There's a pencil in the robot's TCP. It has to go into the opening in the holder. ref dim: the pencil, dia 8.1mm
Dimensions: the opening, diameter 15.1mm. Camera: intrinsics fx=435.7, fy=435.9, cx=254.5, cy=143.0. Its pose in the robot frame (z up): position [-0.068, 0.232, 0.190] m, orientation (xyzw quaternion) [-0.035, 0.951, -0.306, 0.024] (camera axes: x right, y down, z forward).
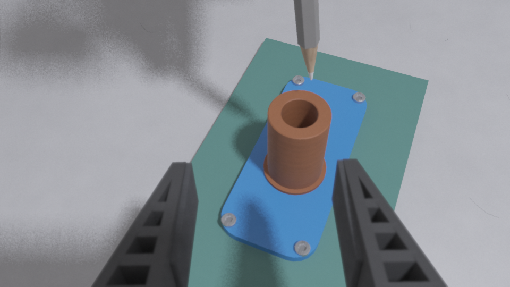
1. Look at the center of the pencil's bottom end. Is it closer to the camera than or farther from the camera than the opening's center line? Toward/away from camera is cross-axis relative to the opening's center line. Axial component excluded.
Farther

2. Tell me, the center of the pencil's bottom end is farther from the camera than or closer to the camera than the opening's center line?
Farther

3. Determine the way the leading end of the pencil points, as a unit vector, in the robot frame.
[-0.13, 0.00, -0.99]

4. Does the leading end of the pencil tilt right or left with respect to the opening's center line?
Right

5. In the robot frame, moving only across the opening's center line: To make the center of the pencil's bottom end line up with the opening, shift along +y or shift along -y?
+y

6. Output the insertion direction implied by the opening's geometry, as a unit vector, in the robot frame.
[0.00, 0.00, -1.00]
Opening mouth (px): [299, 112]
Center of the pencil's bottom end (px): [311, 79]
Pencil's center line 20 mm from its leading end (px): [308, 40]
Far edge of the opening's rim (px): [301, 99]
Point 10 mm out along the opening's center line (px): [301, 96]
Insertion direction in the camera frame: [0.02, 0.58, 0.81]
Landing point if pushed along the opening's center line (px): [308, 100]
